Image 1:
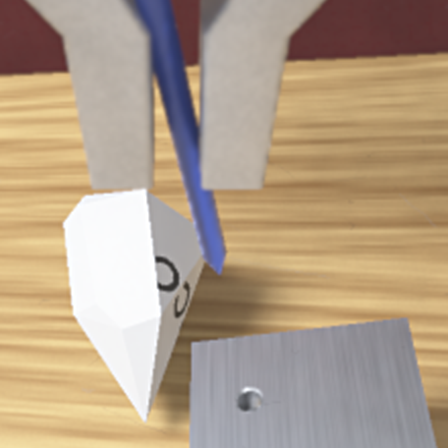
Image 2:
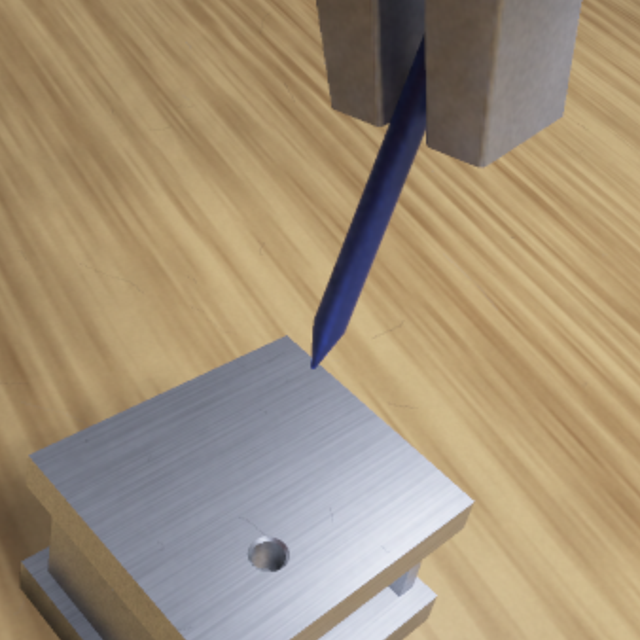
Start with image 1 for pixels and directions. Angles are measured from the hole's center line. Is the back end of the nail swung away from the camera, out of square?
No

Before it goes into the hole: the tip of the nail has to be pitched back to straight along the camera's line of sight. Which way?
Toward the lens
